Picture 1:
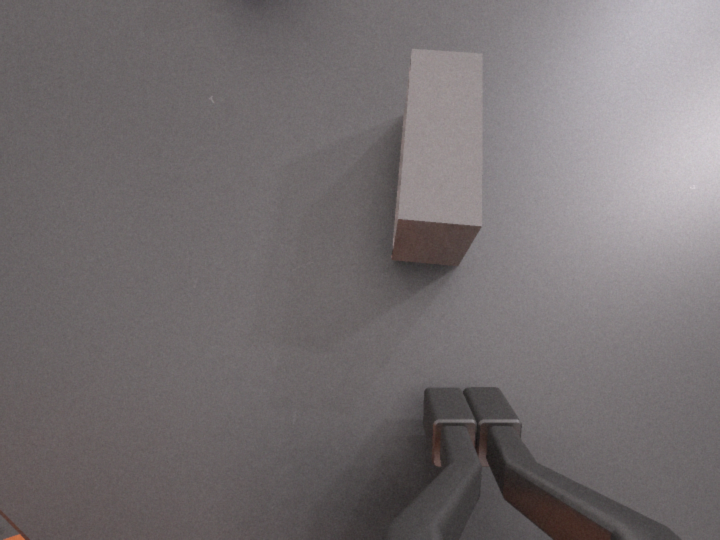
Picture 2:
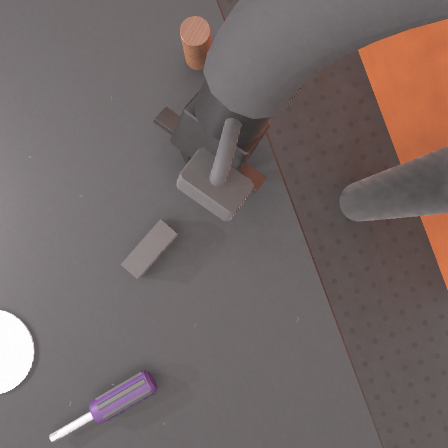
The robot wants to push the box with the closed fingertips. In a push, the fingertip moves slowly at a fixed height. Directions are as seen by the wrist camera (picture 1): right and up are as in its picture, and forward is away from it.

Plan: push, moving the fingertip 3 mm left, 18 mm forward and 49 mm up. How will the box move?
It slides along with almost no turn.

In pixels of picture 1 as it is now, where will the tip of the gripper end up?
(439, 240)

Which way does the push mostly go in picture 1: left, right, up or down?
up

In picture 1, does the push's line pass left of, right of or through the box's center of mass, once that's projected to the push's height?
Through it

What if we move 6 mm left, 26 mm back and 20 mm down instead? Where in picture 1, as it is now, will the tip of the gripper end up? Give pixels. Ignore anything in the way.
(464, 537)
